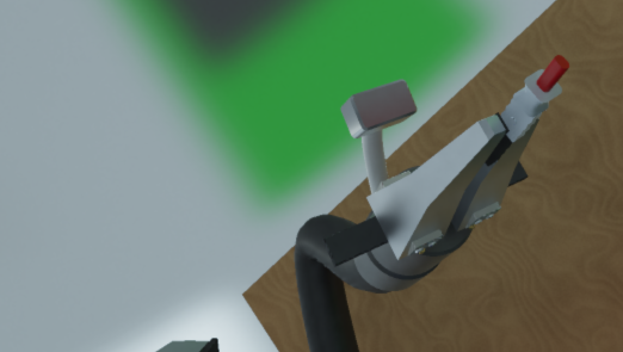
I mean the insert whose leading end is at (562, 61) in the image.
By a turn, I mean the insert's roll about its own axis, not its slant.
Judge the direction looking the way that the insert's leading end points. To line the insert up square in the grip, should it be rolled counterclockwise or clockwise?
counterclockwise
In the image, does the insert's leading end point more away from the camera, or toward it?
toward
